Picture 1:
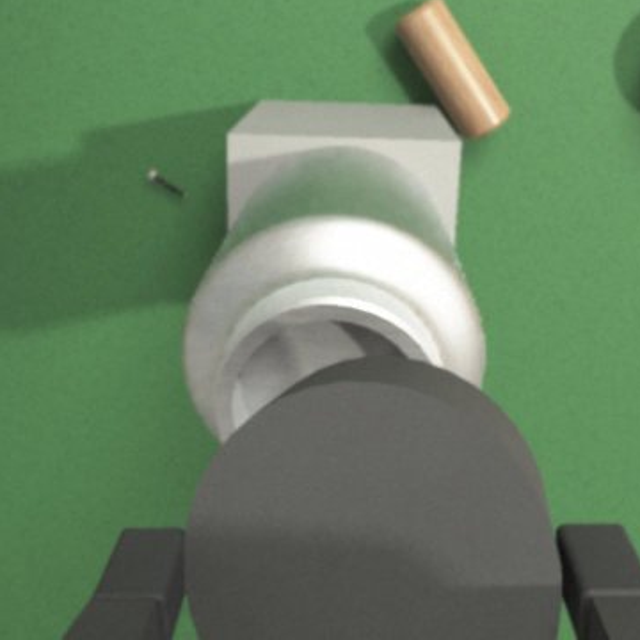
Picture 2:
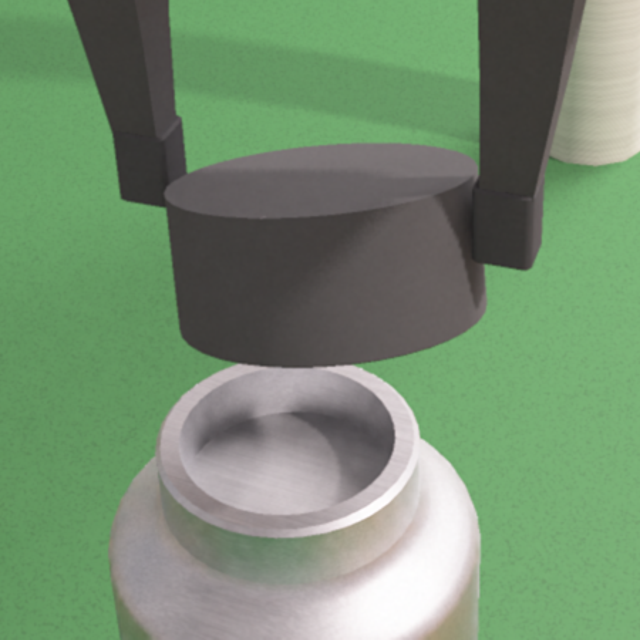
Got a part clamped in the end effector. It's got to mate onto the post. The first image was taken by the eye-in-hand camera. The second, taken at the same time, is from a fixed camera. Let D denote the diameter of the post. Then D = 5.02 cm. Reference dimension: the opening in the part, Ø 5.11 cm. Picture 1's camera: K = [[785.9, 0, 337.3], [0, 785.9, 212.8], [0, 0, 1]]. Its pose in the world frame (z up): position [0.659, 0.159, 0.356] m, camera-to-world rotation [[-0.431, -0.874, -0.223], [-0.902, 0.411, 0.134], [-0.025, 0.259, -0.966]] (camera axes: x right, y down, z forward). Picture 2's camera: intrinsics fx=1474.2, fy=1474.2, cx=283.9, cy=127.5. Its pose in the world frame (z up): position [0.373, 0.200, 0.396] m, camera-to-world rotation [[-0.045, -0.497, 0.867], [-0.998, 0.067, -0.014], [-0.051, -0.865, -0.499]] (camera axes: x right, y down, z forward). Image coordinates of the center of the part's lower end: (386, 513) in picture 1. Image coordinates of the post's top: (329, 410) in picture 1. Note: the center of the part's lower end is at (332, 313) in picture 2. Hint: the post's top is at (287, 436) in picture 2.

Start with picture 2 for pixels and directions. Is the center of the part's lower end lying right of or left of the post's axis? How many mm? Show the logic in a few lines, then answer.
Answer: Leading end at (332, 313), post at (287, 436)
Gap along the axis ≈ 32.5 mm
Pushed straight on, it lands at (338, 454)
Its miss has a component of 50.7 px right
Scale that way ≈ 5.33 px/mm
Offset = 50.7 / 5.33 = 9.5 mm
Final answer: Right, 9.5 mm
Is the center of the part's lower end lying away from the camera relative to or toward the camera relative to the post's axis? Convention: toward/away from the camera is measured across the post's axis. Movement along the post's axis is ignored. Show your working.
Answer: Picture 2: leading end at (332, 313), post at (287, 436)
Picture 1: leading end at (386, 513), post at (329, 410)
Let g be the gap along the axis, d the offset away from picture 2's camera, and s the offset to the right in picture 2
s ≈ 9.5 mm
In picture 2 it looks 20.4 mm out along the axis: 0.75 g + 0.66 d - 0.01 s = 20.4
In picture 1 it looks 16.3 mm out along the axis: 0.49 g - 0.77 d - 0.41 s = 16.3
Solving: g = 32.3 mm, d = -5.7 mm
Final answer: Toward
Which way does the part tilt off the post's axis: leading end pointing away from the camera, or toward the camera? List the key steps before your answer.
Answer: If it were straight, the part would be seen about 53° from end-on
It's seen about 72° from end-on
Its back end leans 72 - 53 = 19° away from the camera, so its leading end points toward the camera
Final answer: Toward
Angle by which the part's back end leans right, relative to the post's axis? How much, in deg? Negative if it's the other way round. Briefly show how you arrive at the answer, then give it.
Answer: Leading end at (332, 313)
20 mm back along its center line: (322, 203)
If it were straight, that would be at (328, 218)
The difference has a component of 4.5 px left
At about 5.87 px/mm, that's 4.5 / 5.87 = 0.8 mm
Its back end leans asin(0.8 / 20) = 2° that way, so its leading end points right
Final answer: -2
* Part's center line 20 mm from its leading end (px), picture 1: (368, 560)
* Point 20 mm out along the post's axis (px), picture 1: (325, 464)
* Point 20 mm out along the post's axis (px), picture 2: (281, 352)
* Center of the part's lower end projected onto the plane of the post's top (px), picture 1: (381, 416)
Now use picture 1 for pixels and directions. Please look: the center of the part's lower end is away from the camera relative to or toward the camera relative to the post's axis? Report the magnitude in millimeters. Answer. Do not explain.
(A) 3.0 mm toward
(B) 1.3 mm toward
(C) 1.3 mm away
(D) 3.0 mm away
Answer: C
